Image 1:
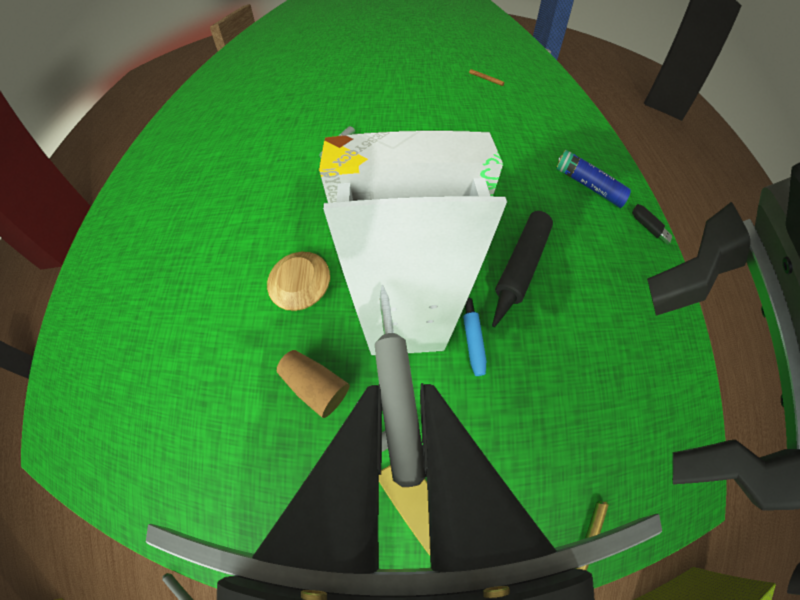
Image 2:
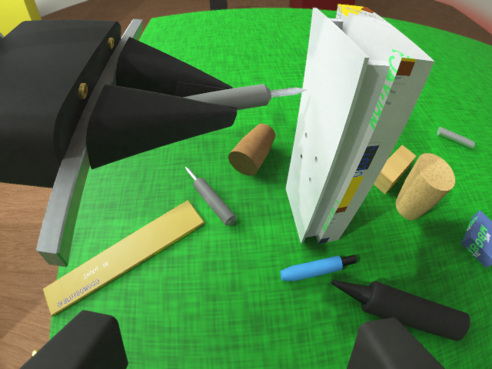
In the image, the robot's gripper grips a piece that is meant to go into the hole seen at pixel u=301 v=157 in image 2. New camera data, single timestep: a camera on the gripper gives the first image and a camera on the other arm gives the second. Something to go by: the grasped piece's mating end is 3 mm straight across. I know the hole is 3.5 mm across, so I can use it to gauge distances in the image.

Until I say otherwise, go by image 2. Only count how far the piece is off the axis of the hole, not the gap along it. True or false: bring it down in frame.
True
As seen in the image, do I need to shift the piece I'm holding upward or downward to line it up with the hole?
downward
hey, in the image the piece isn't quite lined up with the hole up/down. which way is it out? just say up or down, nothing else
up
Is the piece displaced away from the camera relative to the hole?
No
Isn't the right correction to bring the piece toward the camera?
No
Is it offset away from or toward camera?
Toward
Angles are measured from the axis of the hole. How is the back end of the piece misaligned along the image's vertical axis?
Tilted down
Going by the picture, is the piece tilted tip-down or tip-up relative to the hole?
tip-up
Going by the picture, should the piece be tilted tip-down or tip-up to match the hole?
tip-down
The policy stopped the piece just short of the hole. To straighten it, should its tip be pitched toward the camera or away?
Its tip should be pitched toward the camera.
